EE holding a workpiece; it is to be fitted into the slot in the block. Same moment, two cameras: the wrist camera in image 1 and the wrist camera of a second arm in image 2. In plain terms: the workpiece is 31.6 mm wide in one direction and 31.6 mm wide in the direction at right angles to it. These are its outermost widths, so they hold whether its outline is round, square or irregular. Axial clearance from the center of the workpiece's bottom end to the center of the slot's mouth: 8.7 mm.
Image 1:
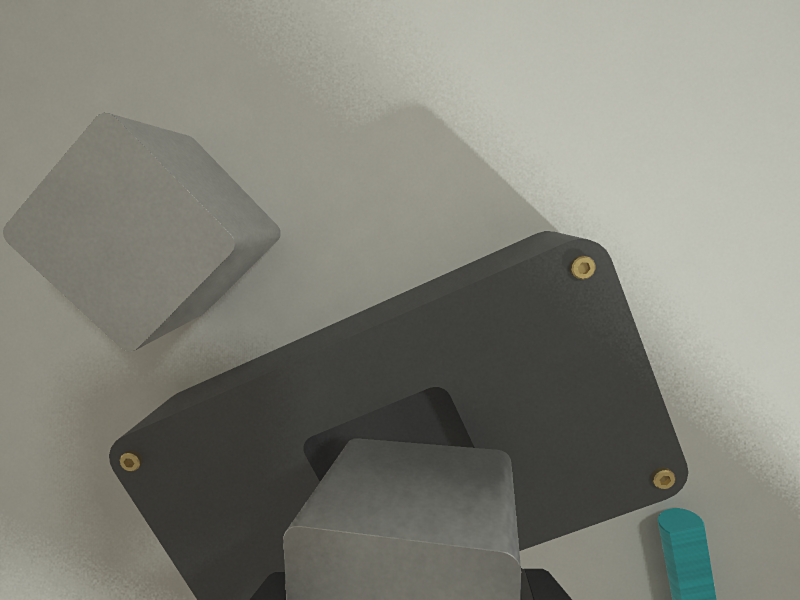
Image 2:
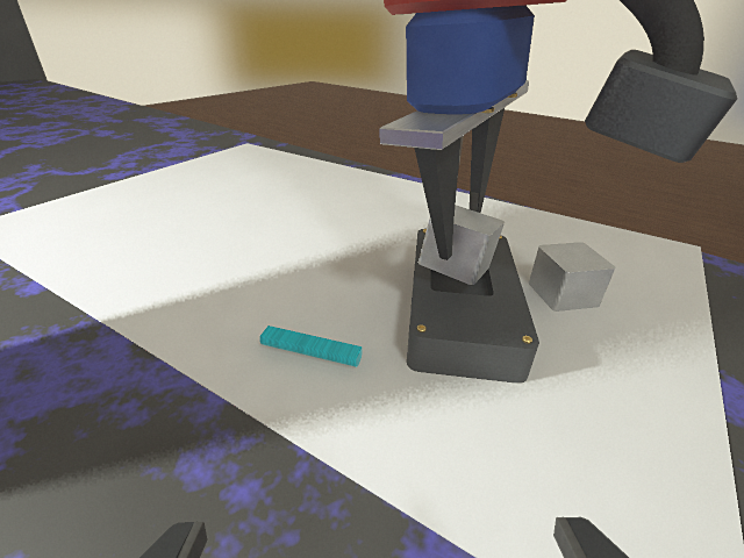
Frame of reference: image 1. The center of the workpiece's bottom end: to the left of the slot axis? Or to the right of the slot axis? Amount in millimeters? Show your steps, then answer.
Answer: Leading end at (425, 521), slot at (403, 479)
Gap along the axis ≈ 8.7 mm
Pushed straight in, it lands at (425, 492)
Its miss has a component of 22.2 px to the right
Scale that way ≈ 4.73 px/mm
Offset = 22.2 / 4.73 = 4.7 mm
Final answer: Right, 4.7 mm
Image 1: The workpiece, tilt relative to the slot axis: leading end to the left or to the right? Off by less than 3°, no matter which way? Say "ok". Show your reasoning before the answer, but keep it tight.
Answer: Leading end at (425, 521)
10 mm back along its center line: (417, 556)
If it were straight, that would be at (426, 561)
The difference has a component of 9.2 px to the left
At about 5.84 px/mm, that's 9.2 / 5.84 = 1.6 mm
Its back end leans asin(1.6 / 10) = 9° that way, so its leading end points to the right
Final answer: Right
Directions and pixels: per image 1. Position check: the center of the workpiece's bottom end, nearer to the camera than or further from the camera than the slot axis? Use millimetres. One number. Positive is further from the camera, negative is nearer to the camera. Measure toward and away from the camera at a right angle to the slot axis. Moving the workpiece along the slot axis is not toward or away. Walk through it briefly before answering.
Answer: Image 1: leading end at (425, 521), slot at (403, 479)
Image 2: leading end at (454, 265), slot at (460, 276)
Let g be the gap along the axis, d the offset away from image 1's camera, and s the offset to the right in image 1
s ≈ 4.7 mm
In image 1 it looks 7.2 mm out along the axis: 0.56 g + 0.83 d - 0.03 s = 7.2
In image 2 it looks 5.5 mm out along the axis: 0.85 g + 0.16 d - 0.51 s = 5.5
Solving: g = 8.7 mm, d = 3.0 mm
Final answer: 3.0
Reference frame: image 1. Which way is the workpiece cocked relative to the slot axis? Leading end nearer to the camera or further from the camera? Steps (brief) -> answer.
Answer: If it were straight, the workpiece would be seen about 39° from end-on
It's seen about 35° from end-on
Its back end leans 39 - 35 = 4° nearer to the camera, so its leading end points further from the camera
Final answer: Further
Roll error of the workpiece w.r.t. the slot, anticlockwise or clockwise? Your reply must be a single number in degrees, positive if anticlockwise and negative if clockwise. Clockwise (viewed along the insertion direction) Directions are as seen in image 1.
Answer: -24
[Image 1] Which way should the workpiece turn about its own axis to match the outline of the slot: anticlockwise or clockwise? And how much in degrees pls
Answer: Anticlockwise, 24°
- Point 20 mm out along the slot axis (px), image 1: (399, 551)
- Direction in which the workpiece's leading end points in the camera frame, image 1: [0.20, -0.14, 0.97]
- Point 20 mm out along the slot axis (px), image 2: (466, 245)
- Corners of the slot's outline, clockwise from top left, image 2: (431, 258), (487, 263), (494, 296), (430, 290)
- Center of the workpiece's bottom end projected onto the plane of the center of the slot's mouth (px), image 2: (452, 278)
